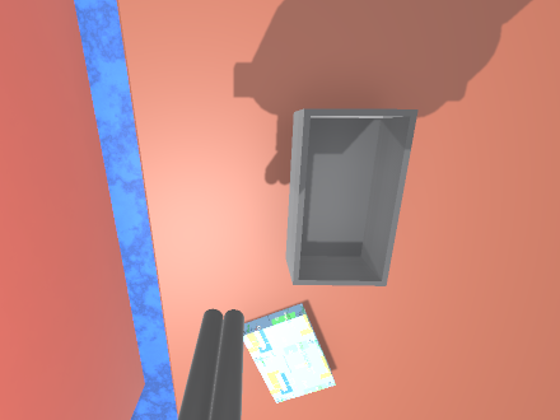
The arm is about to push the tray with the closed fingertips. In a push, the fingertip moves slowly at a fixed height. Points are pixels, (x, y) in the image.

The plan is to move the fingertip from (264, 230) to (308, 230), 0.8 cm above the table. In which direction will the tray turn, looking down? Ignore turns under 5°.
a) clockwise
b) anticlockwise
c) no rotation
b
